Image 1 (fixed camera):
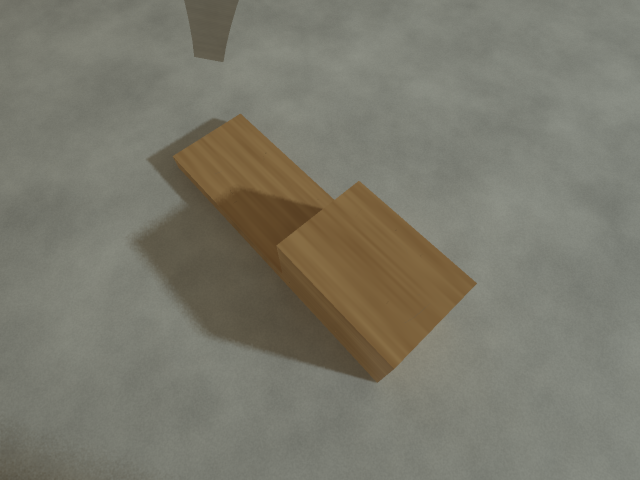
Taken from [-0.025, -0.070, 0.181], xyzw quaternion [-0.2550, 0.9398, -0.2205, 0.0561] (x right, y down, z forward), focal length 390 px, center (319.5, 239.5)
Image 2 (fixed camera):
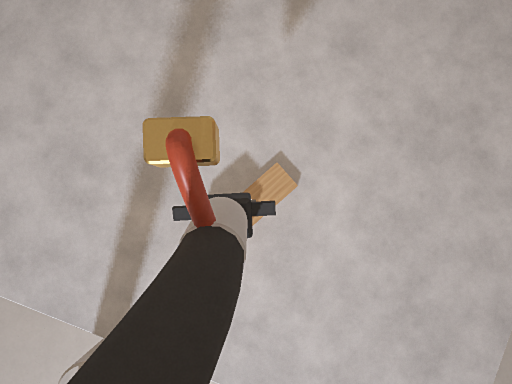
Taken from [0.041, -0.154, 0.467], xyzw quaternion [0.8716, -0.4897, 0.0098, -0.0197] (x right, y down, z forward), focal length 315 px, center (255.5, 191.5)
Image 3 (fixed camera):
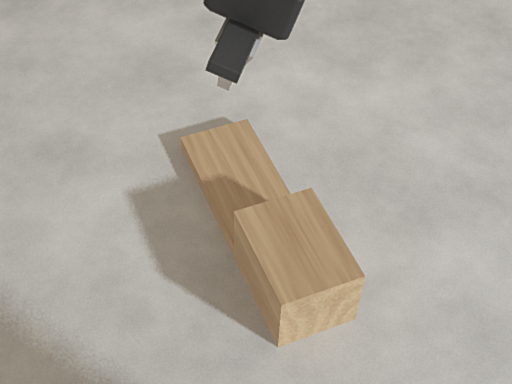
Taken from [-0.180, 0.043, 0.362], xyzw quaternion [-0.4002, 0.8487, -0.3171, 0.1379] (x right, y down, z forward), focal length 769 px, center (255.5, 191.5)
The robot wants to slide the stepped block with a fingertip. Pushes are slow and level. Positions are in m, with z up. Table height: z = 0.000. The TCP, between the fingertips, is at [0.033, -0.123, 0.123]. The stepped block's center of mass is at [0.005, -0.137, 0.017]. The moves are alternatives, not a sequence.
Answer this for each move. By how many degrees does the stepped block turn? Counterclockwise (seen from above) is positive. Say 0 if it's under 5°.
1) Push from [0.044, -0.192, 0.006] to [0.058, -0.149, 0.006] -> 22
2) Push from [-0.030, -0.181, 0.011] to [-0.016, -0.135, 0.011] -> -19
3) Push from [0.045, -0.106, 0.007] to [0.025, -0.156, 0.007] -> -32
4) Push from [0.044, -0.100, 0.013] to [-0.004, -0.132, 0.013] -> 15
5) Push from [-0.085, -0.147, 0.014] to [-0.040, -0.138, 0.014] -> 0
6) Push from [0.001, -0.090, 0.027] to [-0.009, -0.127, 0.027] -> 18
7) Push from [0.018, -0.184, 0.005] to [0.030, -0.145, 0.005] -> 19
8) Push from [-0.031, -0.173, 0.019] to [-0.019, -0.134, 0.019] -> -18
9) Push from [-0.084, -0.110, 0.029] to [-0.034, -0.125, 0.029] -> 0
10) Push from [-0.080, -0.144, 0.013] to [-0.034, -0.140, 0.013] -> 0
